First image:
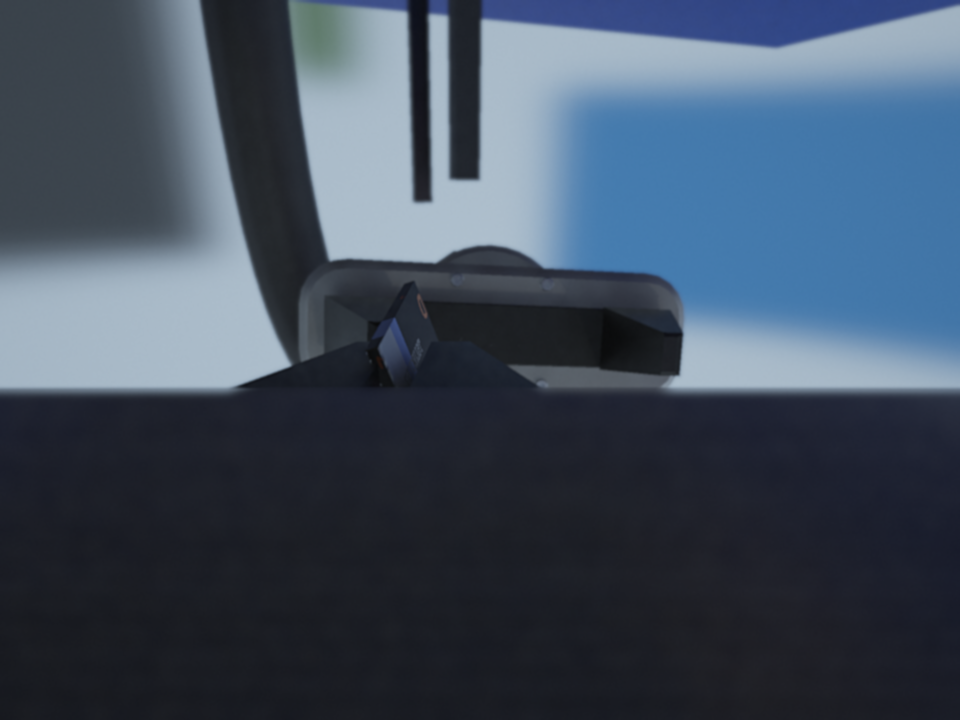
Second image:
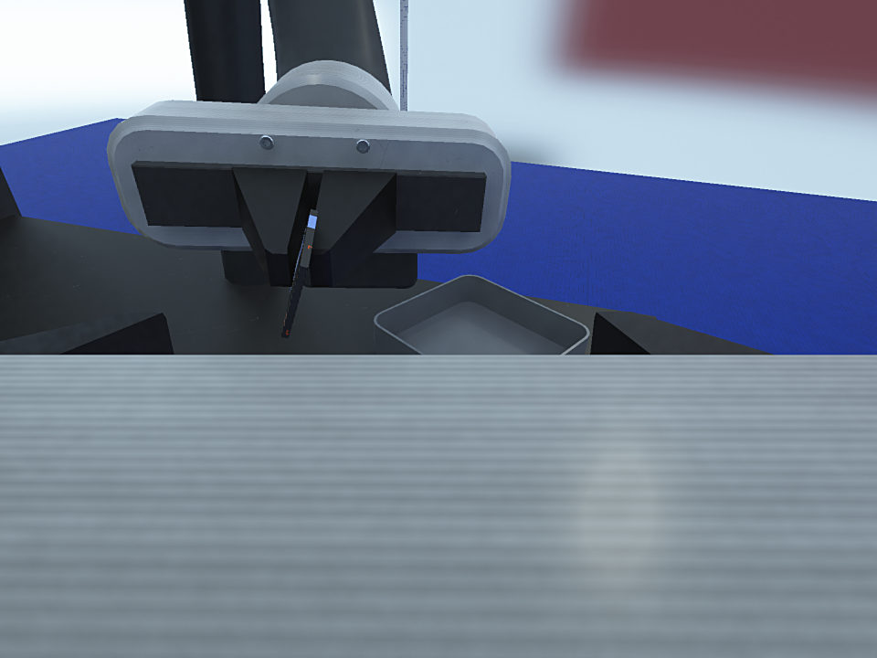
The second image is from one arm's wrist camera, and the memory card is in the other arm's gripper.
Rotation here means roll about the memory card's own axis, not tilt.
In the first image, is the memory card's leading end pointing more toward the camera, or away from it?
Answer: Away

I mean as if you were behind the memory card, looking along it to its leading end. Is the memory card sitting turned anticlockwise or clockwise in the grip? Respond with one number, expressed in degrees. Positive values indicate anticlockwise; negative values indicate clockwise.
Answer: 18
